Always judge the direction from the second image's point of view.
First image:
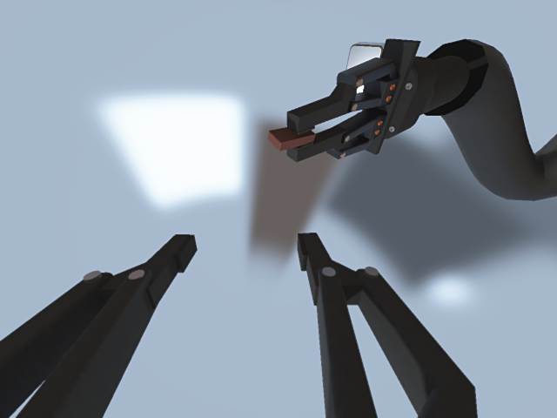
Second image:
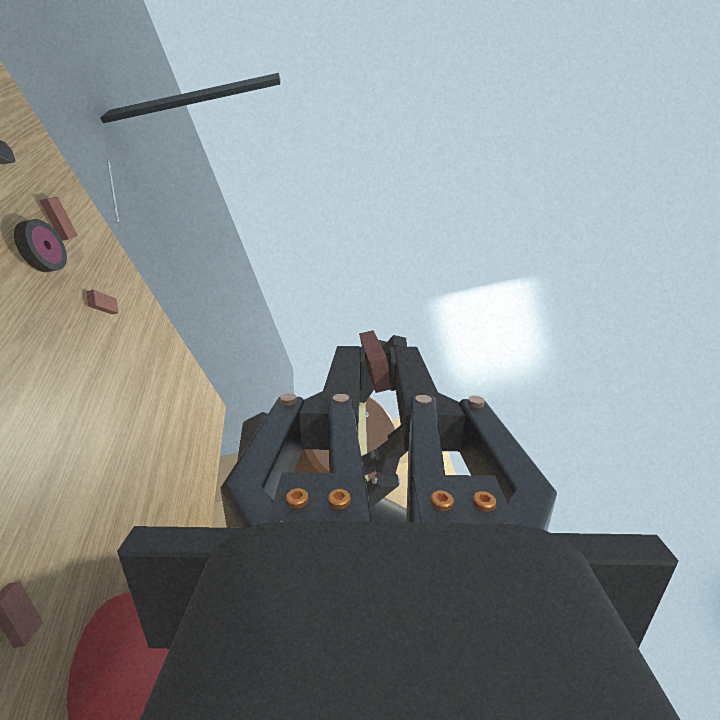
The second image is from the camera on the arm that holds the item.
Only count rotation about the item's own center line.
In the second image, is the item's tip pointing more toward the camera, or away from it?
away

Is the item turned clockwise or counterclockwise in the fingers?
counterclockwise
